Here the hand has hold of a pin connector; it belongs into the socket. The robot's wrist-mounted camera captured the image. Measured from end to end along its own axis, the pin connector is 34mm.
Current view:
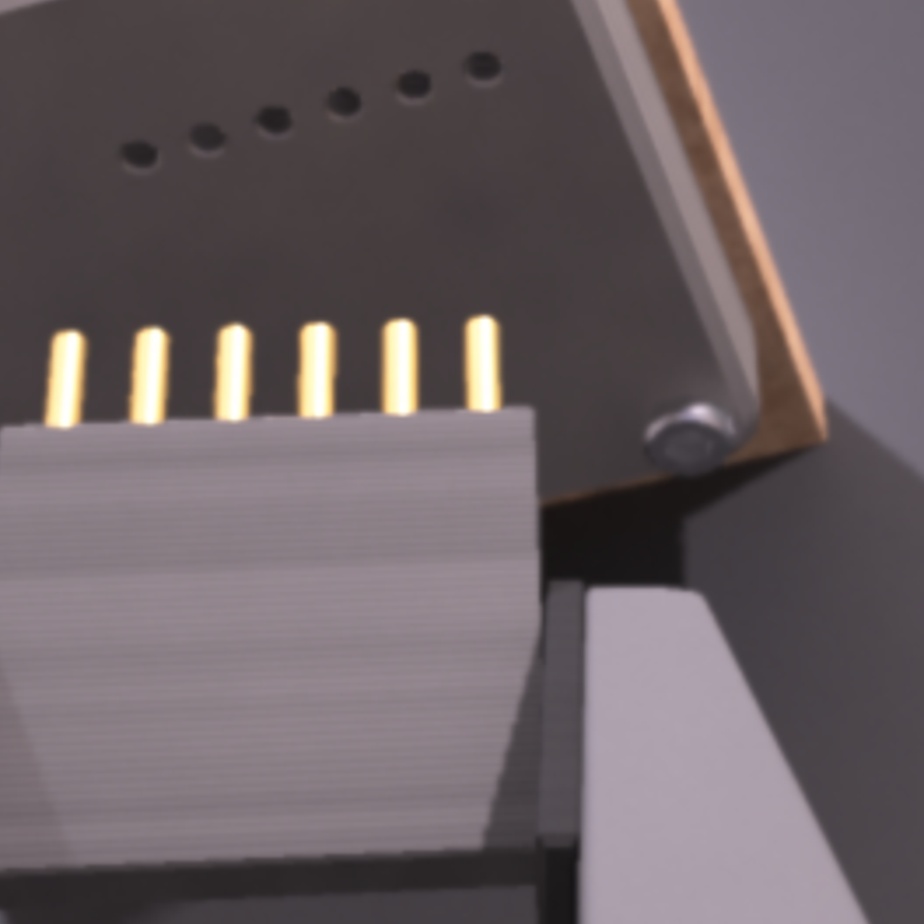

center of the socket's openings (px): (309,114)
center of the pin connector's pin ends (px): (276,334)
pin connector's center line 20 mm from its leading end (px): (266,637)
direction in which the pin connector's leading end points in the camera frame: [-0.05, -0.82, 0.57]
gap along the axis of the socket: 21.9 mm
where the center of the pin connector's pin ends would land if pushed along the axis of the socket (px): (308,114)

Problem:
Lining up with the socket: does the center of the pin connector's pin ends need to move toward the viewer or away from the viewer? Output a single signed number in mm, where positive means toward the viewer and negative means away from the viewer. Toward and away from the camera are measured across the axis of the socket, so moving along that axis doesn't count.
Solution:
0.0

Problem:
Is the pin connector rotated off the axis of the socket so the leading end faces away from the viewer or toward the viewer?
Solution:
toward

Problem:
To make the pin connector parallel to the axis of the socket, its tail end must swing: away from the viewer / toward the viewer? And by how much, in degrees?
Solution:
16° toward

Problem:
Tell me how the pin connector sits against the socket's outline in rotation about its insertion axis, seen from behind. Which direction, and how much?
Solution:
Clockwise, 18 degrees

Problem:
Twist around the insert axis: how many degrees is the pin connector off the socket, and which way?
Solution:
18°, clockwise

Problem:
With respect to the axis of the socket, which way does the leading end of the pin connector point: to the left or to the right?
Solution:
left

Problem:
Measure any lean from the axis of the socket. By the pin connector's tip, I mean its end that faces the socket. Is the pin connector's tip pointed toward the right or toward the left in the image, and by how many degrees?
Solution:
Toward the left, 6°
